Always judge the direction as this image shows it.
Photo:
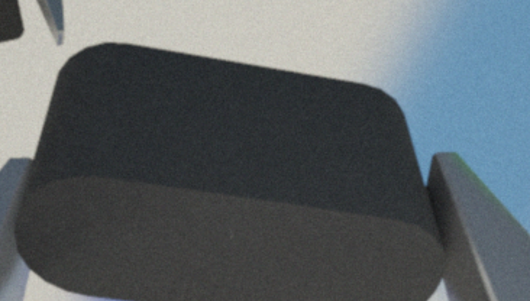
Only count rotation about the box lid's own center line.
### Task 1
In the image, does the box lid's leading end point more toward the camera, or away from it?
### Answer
away
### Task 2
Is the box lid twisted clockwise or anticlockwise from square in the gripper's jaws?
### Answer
clockwise
